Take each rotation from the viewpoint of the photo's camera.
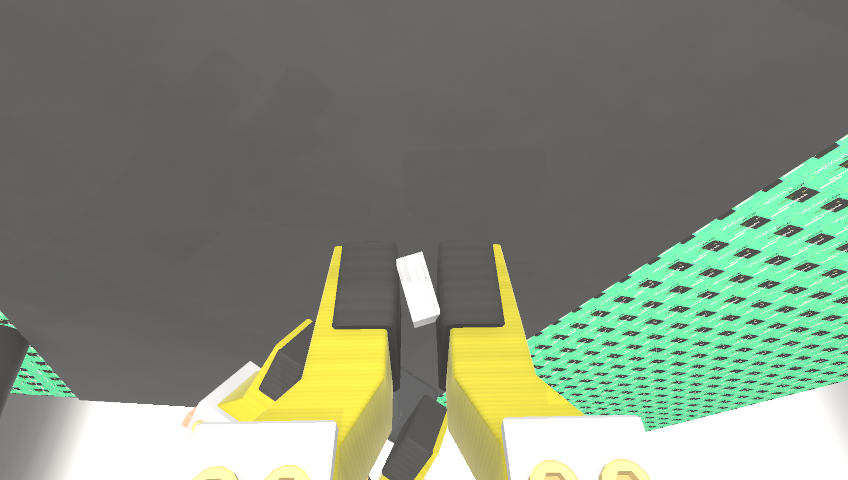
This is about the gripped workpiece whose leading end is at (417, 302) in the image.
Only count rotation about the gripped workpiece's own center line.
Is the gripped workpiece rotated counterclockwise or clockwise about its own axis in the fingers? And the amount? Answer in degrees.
Counterclockwise, 16 degrees
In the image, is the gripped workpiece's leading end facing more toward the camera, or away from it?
Away
